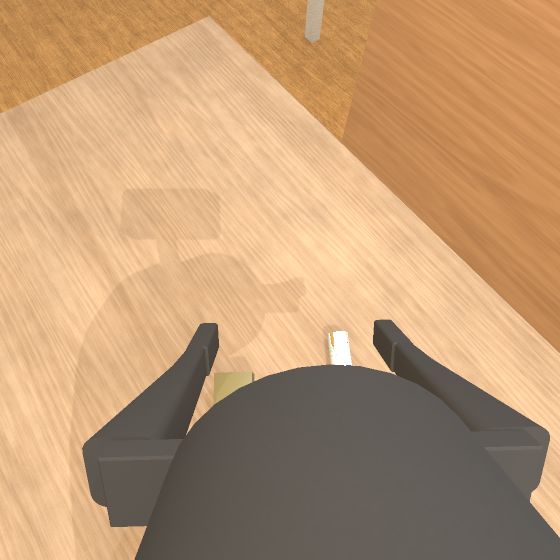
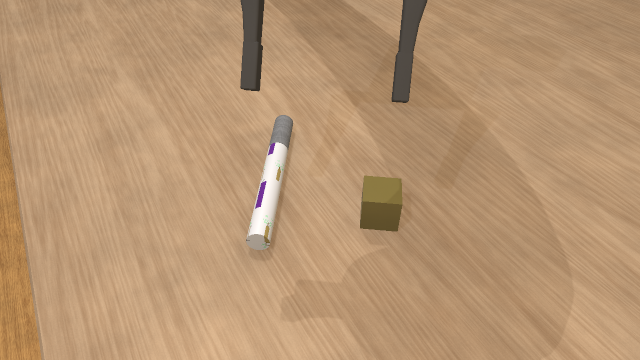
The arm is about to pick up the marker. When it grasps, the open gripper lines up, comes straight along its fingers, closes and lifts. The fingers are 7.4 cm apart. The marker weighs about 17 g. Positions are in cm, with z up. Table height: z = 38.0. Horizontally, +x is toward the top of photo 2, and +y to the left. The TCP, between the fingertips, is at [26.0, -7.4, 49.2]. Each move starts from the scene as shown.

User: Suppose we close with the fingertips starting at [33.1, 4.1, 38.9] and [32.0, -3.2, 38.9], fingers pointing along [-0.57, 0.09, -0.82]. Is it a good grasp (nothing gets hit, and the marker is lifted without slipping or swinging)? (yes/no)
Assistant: no

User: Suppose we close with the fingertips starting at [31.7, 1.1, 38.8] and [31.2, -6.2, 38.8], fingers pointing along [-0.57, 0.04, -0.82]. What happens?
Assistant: It's held firmly, and lifts cleanly.

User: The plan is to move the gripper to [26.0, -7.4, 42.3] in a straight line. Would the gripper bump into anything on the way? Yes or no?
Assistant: No
